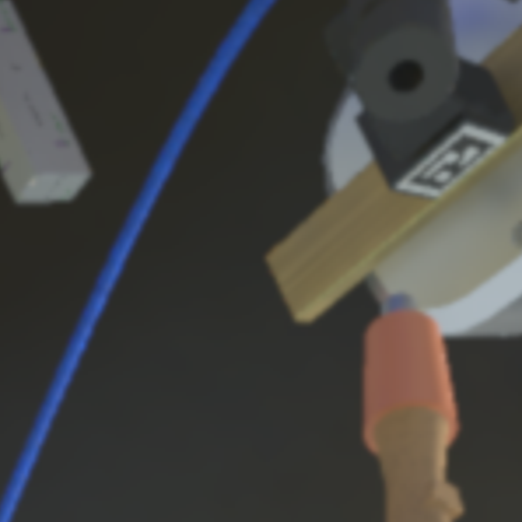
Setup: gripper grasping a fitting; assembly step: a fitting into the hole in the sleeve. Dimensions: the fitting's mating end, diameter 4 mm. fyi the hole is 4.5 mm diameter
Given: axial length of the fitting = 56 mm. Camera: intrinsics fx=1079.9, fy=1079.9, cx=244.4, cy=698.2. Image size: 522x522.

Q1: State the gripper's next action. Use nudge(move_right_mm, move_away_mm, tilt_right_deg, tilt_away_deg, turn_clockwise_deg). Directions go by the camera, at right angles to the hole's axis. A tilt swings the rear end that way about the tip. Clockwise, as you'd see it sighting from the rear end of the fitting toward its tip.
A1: nudge(3.1, -1.1, 0, 0, 0)

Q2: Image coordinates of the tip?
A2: [399, 305]

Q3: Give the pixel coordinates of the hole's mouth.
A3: [405, 76]

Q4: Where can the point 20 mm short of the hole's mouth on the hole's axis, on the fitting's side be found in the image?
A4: [417, 190]

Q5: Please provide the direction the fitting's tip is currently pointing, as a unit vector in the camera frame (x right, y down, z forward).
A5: [0.00, -0.91, 0.42]

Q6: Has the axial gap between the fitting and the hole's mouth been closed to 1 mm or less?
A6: No

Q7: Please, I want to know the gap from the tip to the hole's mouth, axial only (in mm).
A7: 36 mm

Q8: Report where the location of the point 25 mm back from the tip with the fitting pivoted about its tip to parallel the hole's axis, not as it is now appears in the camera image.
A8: [415, 490]

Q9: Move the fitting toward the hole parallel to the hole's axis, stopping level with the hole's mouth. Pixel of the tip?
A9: [381, 89]
